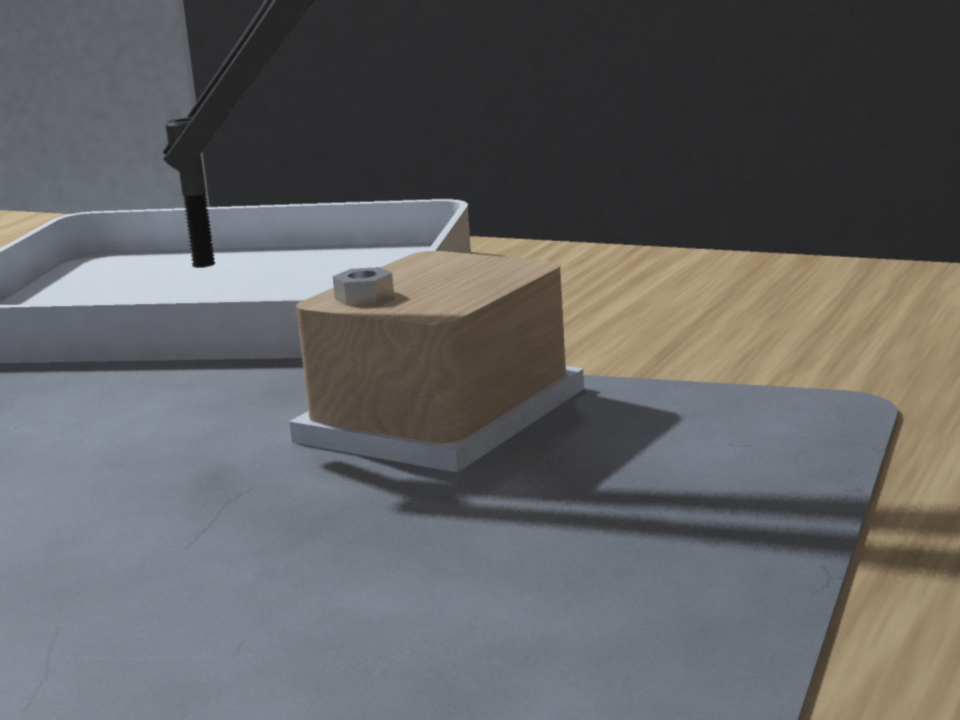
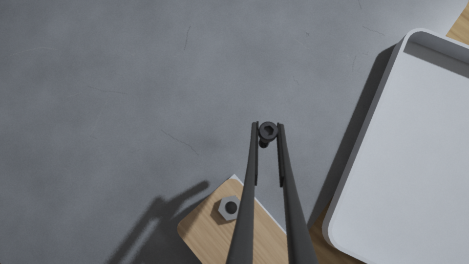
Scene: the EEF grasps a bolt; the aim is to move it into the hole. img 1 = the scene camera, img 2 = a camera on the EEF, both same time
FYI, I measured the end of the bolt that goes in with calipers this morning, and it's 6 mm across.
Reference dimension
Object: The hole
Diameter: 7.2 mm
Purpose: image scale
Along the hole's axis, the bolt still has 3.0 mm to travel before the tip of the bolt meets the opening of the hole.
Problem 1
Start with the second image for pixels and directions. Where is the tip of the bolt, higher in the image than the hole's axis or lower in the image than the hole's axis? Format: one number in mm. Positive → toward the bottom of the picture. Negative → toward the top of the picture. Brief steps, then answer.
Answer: Tip at [263, 143], hole at [230, 207]
Gap along the axis ≈ 3.0 mm
Pushed straight in, it lands at [263, 144]
Its miss has a component of 63.6 px toward the top of the picture
Scale that way ≈ 1.75 px/mm
Offset = 63.6 / 1.75 = 36.3 mm
So: -36.3

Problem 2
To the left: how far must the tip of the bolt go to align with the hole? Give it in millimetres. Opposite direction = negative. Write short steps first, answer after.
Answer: Tip at [263, 143], hole at [230, 207]
Gap along the axis ≈ 3.0 mm
Pushed straight in, it lands at [263, 144]
Its miss has a component of 33.0 px to the right
Scale that way ≈ 1.75 px/mm
Offset = 33.0 / 1.75 = 18.9 mm
So: 18.9
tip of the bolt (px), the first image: [203, 265]
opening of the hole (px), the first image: [362, 274]
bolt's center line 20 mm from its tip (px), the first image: [193, 186]
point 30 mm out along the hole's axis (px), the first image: [350, 153]
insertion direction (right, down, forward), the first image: [0.07, 0.95, 0.31]
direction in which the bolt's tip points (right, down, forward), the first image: [0.07, 0.95, 0.31]
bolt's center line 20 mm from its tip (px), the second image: [266, 137]
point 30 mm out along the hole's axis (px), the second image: [228, 208]
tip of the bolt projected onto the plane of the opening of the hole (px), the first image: [205, 276]
